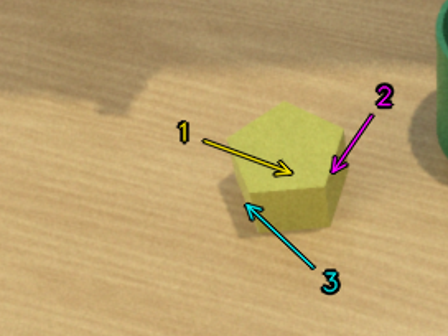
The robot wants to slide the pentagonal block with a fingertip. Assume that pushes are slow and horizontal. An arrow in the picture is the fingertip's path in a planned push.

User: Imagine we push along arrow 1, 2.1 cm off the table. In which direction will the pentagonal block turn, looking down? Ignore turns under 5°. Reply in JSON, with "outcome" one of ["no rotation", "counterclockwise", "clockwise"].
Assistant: {"outcome": "counterclockwise"}
